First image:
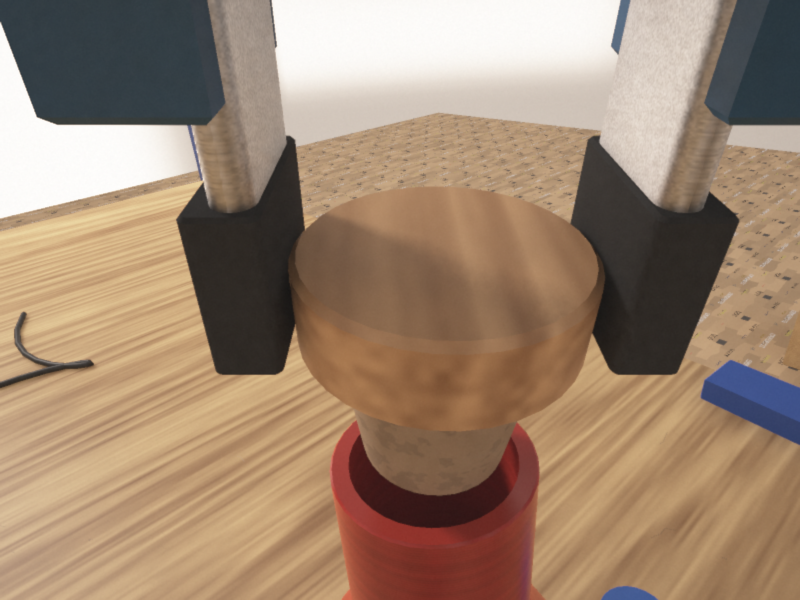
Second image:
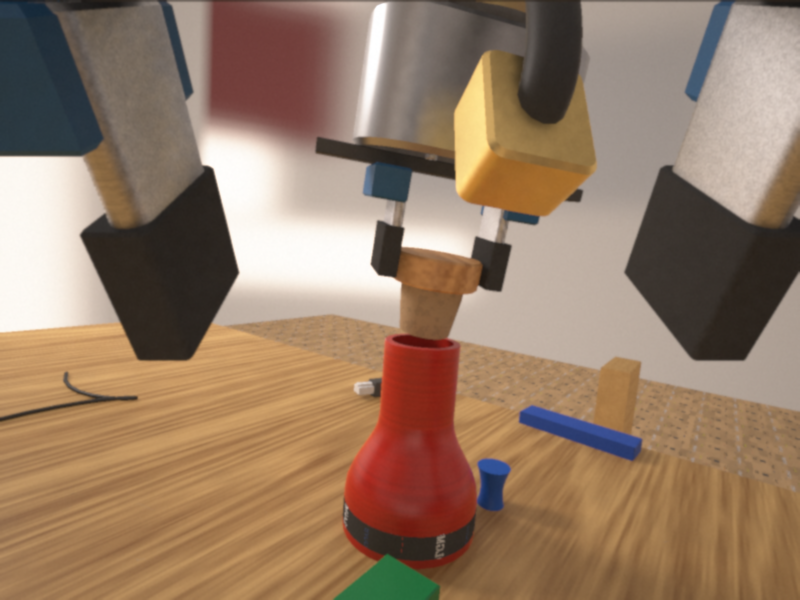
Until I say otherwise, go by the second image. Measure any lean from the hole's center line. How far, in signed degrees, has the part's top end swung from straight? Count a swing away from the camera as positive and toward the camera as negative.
-5.6°
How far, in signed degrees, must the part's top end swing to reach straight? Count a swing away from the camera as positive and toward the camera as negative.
+5.6°
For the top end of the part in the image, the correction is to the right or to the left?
left
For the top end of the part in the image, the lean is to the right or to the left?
right
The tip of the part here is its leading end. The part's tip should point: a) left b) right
b
